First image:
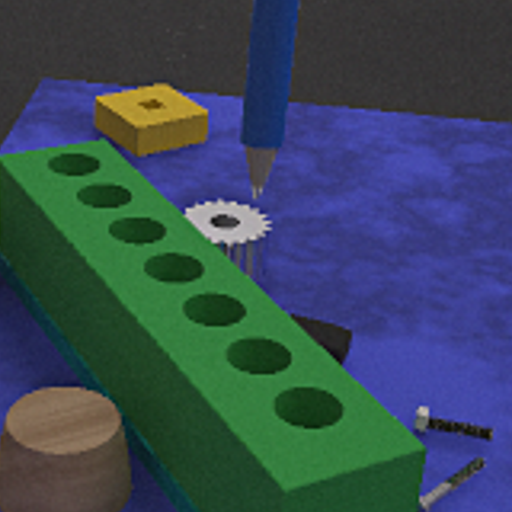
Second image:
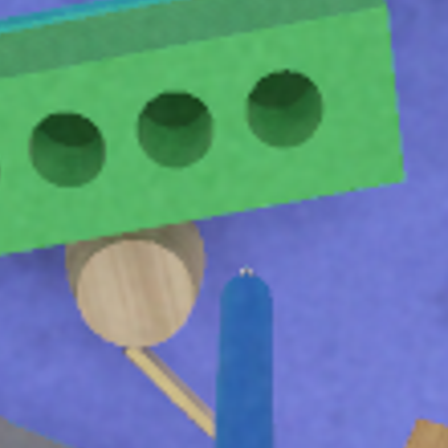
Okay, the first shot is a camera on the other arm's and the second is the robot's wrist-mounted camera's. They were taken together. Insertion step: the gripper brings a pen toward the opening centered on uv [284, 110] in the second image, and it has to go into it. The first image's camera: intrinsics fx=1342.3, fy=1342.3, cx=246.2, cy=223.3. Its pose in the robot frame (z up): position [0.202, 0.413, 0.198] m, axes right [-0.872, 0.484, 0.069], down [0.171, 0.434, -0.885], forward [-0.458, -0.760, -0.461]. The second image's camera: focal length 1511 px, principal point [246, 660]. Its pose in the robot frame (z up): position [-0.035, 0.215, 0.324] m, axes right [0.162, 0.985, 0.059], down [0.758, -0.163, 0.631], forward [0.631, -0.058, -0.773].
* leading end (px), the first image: [256, 199]
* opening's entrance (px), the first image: [308, 407]
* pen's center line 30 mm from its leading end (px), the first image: [270, 53]
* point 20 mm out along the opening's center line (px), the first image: [317, 326]
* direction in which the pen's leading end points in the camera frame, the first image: [-0.09, 0.92, 0.39]
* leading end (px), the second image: [246, 269]
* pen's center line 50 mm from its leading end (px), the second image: [244, 402]
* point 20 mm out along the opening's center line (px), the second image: [293, 148]
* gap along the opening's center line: 45.0 mm
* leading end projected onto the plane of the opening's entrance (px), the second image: [233, 170]
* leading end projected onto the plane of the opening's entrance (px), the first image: [240, 388]
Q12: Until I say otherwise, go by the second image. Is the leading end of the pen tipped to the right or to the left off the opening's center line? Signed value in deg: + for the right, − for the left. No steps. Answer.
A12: +3
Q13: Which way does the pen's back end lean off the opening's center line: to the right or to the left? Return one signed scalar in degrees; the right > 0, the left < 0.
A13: -3
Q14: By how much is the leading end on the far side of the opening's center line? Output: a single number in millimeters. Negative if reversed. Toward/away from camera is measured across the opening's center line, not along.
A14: +9.6
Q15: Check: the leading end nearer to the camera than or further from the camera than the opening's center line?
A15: further
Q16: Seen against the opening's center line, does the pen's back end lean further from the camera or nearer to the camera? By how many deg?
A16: nearer, 3°
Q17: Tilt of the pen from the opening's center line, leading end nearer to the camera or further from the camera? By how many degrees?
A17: further, 3°
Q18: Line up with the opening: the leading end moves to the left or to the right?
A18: right
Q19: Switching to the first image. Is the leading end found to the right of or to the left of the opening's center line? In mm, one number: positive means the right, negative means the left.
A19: -14.6
